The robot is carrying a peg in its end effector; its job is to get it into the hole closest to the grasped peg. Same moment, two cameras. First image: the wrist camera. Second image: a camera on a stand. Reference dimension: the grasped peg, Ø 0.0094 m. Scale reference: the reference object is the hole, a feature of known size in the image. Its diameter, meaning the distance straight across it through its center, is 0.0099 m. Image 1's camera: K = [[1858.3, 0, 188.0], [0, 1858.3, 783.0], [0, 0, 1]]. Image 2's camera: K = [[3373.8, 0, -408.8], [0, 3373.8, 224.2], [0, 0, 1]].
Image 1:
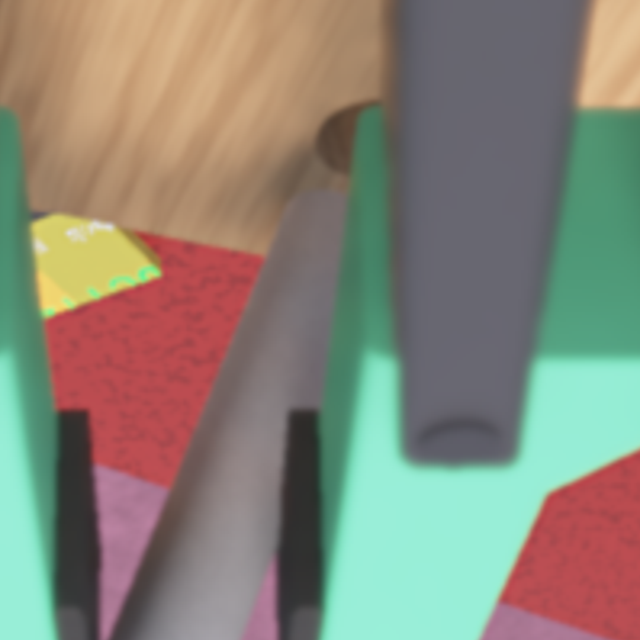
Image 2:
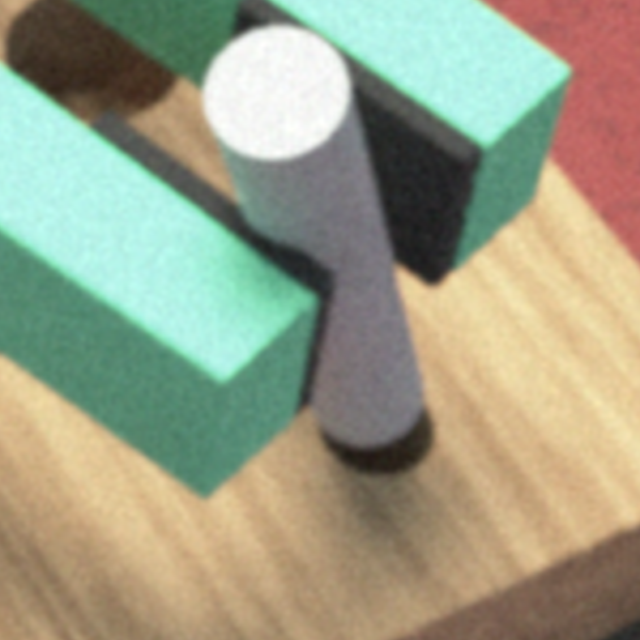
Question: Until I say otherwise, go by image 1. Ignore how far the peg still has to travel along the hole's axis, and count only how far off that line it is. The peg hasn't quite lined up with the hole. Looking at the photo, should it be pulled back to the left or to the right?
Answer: It should be pulled back to the right.

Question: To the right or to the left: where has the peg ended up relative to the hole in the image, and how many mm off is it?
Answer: To the left, 3.2 mm

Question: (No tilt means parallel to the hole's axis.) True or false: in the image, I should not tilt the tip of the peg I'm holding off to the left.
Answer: False

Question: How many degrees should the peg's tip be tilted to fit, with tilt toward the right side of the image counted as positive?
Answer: -20°

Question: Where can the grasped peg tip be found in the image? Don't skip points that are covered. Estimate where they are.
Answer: (338, 229)

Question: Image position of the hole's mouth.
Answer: (373, 140)

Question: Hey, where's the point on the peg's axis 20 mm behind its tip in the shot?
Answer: (258, 429)

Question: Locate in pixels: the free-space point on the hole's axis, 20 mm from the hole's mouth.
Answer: (382, 344)

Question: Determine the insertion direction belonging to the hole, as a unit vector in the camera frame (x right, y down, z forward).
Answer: [0.00, -0.94, 0.35]

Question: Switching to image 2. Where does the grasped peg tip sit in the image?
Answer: (366, 391)

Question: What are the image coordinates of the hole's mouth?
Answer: (376, 427)

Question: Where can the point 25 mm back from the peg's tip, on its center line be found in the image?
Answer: (335, 287)

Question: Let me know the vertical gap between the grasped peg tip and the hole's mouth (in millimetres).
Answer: 9.0

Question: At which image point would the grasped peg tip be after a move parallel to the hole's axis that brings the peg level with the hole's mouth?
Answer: (353, 450)

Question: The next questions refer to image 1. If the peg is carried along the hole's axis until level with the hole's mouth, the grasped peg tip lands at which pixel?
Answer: (335, 141)
